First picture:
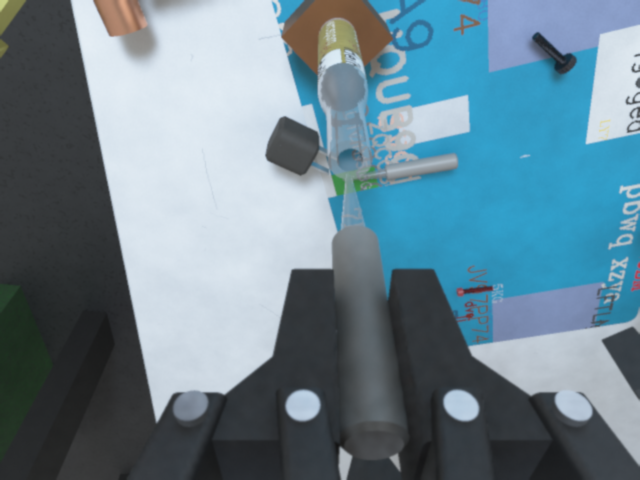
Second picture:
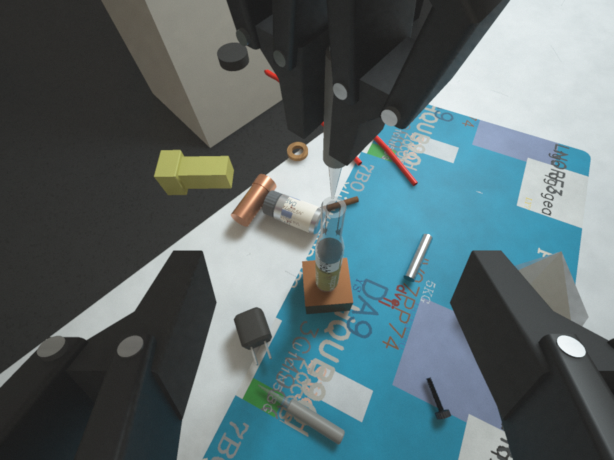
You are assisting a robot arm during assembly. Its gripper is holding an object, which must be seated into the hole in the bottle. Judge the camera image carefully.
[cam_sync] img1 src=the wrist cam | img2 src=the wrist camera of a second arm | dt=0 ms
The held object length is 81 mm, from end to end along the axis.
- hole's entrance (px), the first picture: (350, 160)
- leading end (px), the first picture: (348, 174)
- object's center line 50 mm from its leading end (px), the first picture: (360, 300)
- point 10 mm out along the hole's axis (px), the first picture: (351, 177)
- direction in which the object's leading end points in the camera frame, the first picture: [0.00, -0.63, 0.78]
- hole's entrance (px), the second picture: (333, 206)
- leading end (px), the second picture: (332, 198)
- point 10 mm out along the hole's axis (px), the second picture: (334, 196)
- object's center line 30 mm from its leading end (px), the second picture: (335, 160)
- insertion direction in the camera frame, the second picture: [0.03, 0.45, 0.89]
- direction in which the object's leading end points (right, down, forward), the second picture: [0.03, 0.45, 0.89]
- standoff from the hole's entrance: 8.1 mm
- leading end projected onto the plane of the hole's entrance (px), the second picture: (331, 206)
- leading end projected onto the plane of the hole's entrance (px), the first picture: (347, 161)
